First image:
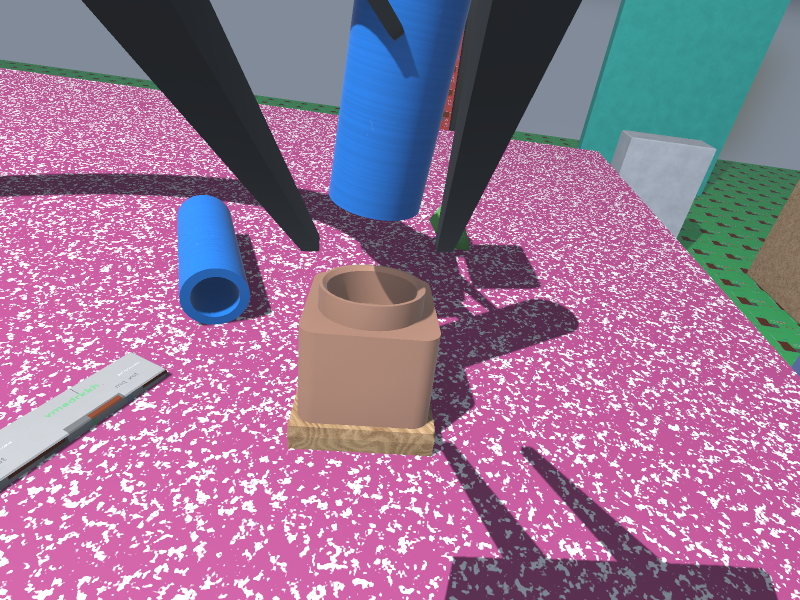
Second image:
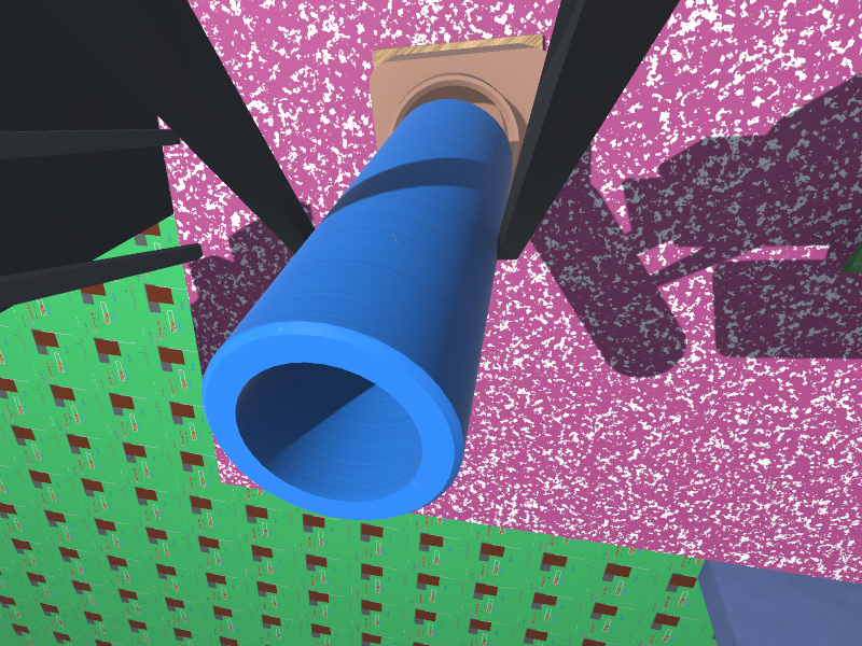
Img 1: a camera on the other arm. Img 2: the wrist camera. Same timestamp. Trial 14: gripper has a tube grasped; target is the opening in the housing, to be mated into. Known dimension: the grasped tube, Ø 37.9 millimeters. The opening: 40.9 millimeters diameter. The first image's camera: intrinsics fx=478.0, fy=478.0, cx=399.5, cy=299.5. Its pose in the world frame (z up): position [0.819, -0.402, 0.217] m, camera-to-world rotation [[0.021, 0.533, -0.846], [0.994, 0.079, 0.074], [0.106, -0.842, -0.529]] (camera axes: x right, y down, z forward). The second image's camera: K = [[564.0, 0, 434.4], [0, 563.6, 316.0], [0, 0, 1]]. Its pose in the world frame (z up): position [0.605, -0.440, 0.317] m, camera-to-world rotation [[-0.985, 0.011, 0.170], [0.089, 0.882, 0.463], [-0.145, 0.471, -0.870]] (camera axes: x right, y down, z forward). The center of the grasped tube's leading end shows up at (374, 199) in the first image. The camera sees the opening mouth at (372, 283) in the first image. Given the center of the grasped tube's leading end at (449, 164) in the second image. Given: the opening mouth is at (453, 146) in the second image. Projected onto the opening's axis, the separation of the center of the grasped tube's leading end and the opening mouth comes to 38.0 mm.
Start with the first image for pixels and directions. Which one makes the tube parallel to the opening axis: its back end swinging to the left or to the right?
left
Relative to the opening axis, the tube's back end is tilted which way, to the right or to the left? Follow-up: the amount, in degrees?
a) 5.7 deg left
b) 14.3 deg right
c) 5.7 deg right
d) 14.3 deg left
c
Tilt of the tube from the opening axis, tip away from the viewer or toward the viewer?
away
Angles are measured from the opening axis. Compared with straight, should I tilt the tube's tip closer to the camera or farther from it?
Closer to the camera.
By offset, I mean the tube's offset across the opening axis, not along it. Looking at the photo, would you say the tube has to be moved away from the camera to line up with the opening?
Yes
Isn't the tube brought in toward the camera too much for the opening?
Yes
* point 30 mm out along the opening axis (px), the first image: (378, 218)
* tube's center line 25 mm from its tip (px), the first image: (386, 139)
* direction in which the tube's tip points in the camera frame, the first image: [-0.20, 0.81, 0.55]
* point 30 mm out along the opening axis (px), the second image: (454, 164)
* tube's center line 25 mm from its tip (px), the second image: (436, 195)
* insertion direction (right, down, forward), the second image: [0.01, -0.47, 0.88]
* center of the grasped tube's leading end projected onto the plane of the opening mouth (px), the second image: (448, 140)
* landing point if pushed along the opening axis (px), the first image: (367, 284)
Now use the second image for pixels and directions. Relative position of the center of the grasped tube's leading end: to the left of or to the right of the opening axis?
left
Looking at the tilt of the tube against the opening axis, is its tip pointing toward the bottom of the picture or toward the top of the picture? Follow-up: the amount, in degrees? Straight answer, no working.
up, 6.5 deg
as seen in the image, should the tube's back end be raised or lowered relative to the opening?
it should be raised.
